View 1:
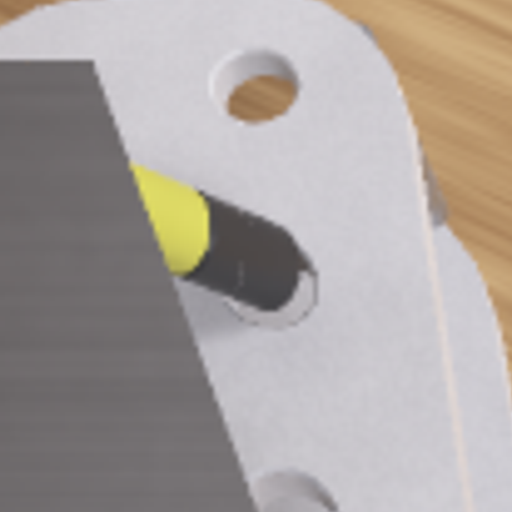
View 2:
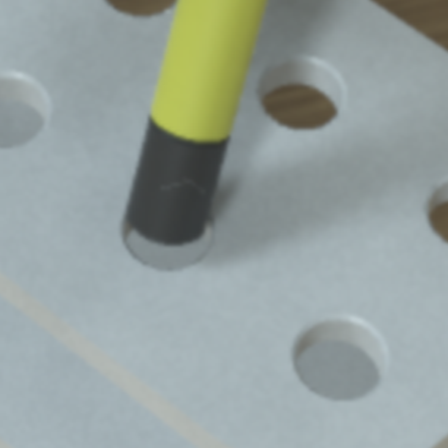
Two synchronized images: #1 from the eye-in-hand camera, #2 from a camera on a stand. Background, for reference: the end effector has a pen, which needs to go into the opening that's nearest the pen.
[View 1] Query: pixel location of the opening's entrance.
(267, 281)
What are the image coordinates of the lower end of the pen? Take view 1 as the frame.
(274, 269)
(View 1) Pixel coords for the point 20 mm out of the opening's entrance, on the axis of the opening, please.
(213, 177)
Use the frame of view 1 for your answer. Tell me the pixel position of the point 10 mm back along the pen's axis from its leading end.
(206, 240)
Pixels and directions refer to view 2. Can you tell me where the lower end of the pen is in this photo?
(163, 228)
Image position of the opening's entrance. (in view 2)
(168, 229)
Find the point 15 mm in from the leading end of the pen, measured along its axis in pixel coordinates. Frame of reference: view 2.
(193, 112)
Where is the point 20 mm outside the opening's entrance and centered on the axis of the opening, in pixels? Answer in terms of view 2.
(175, 133)
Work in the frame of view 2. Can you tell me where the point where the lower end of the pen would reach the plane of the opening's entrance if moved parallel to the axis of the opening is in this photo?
(162, 238)
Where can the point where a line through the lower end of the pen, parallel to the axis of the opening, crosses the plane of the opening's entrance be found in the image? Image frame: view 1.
(280, 279)
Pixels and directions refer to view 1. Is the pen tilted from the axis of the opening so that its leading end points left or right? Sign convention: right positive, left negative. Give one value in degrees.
31
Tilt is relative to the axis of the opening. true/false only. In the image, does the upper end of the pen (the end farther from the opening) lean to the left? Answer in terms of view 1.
true
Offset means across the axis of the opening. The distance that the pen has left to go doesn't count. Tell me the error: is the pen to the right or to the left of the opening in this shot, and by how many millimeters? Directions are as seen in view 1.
To the right, 1 millimeter
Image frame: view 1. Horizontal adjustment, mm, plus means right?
-1 mm
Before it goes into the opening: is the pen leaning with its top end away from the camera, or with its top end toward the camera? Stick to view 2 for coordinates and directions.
away
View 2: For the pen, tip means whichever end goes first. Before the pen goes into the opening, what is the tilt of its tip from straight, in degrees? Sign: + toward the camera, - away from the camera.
+30°
